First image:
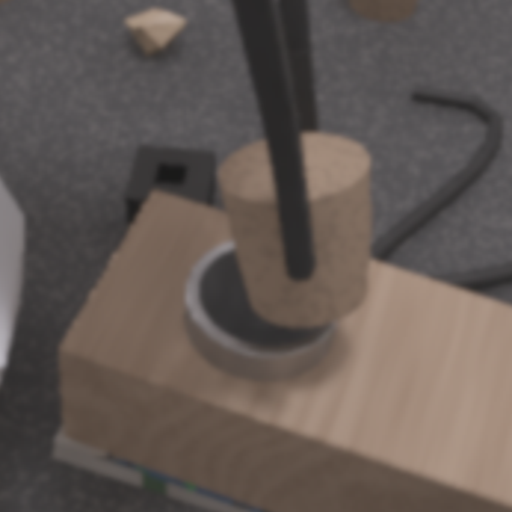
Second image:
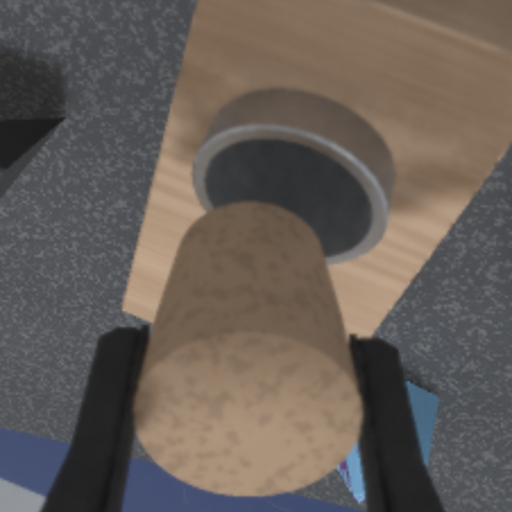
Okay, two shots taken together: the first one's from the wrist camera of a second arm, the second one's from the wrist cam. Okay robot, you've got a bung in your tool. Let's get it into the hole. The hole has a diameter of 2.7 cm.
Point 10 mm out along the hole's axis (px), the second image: (269, 253)
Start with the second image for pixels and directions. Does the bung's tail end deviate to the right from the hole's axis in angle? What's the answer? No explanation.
Yes
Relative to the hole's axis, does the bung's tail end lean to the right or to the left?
Right
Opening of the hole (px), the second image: (286, 201)
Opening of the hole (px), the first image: (264, 293)
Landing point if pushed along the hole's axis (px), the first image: (304, 314)
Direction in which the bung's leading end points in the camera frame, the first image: [0.15, 0.82, 0.55]
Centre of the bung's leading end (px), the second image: (250, 262)
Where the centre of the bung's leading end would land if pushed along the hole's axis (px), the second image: (261, 230)
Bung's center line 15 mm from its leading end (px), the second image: (248, 337)
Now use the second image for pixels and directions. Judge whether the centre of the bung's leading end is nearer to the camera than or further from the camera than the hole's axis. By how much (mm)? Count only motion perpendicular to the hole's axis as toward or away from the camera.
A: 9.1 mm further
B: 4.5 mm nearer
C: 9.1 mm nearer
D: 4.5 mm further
A
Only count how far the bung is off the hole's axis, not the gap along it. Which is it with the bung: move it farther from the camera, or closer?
Move it closer to the camera, 9.1 mm.
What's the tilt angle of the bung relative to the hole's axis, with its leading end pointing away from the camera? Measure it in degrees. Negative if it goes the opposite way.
17
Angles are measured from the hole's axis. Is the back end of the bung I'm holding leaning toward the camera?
Yes.
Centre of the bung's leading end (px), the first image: (309, 293)
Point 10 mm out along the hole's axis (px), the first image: (269, 260)
